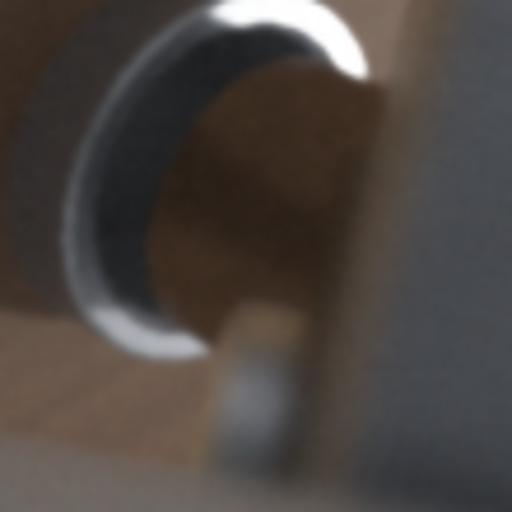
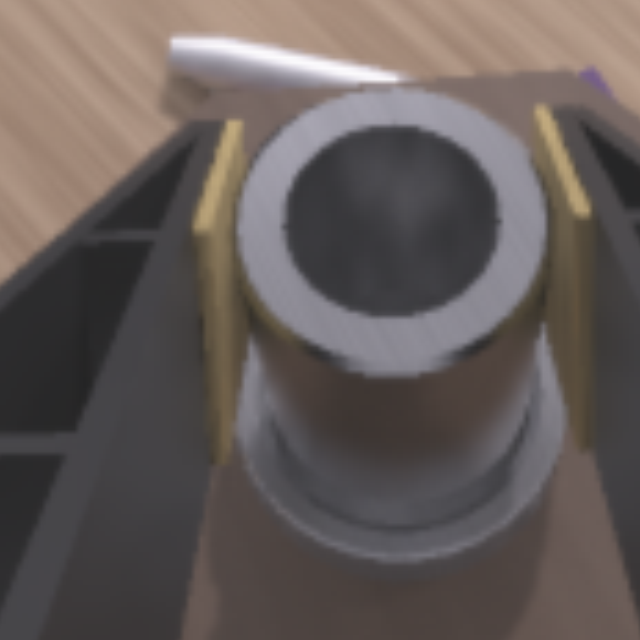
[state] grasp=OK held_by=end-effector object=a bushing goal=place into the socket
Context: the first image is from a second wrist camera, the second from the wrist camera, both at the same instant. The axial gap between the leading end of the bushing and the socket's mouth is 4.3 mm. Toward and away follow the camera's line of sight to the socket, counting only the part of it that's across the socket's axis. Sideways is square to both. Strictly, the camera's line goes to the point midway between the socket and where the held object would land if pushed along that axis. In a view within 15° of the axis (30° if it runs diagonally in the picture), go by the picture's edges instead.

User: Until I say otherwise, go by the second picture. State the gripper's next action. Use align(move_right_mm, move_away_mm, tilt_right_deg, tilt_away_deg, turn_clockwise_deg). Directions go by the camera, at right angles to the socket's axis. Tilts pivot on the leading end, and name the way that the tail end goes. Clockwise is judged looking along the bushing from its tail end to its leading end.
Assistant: align(-0.1, 0.0, 0, 0, 0)
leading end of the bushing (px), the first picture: (269, 202)
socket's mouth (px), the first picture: (230, 179)
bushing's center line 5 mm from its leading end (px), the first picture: (317, 228)
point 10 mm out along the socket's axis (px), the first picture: (325, 230)
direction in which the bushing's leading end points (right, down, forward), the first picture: [-0.75, -0.33, 0.57]
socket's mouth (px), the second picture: (398, 388)
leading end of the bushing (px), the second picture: (398, 369)
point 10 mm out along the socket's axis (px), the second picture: (396, 342)
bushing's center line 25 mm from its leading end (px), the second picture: (392, 234)
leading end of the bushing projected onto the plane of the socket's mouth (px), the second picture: (399, 388)
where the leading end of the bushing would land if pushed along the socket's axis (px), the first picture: (230, 180)
